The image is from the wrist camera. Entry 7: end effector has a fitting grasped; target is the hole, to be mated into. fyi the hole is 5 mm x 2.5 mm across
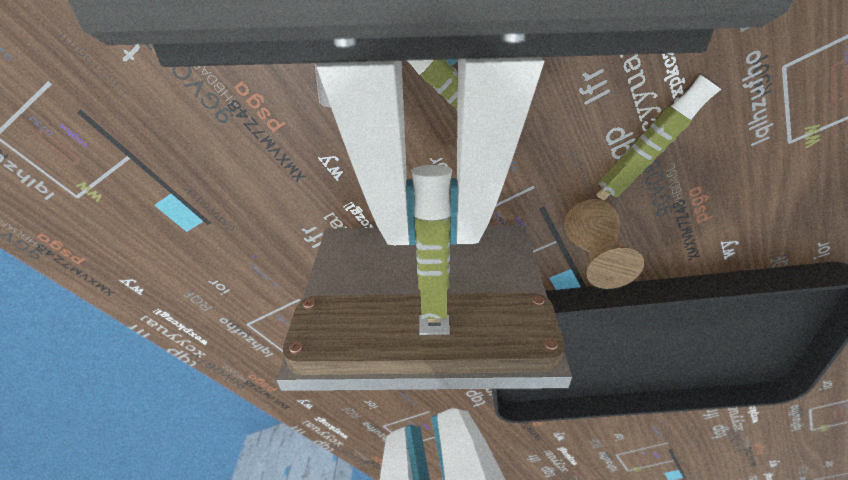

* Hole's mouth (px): x=434, y=323
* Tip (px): x=434, y=320
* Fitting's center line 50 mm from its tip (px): x=432, y=213
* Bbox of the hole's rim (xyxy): [427, 320, 440, 326]
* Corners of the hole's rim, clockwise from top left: x=427, y=321, x=440, y=320, x=440, y=325, x=427, y=326
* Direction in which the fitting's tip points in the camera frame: [0.03, 0.78, 0.62]
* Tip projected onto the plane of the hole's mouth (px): x=434, y=323

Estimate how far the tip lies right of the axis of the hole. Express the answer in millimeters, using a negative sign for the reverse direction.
0.0

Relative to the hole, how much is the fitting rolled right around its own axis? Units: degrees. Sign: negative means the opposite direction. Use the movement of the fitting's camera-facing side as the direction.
0
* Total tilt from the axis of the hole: 0 degrees
